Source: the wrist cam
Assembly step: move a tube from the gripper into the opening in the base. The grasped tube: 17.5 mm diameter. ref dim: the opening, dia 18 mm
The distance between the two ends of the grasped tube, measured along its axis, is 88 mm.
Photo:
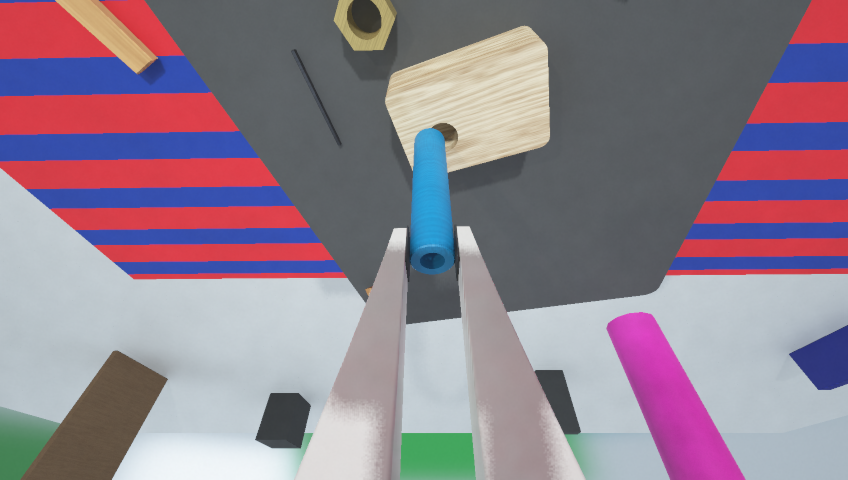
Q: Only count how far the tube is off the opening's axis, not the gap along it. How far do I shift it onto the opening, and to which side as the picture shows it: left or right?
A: 8 mm to the right
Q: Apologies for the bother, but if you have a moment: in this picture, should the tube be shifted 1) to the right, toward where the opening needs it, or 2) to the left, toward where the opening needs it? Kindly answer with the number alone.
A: 1
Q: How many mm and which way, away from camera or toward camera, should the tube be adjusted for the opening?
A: 1 mm toward the camera.
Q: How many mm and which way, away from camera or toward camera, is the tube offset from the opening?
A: 1 mm away from the camera.
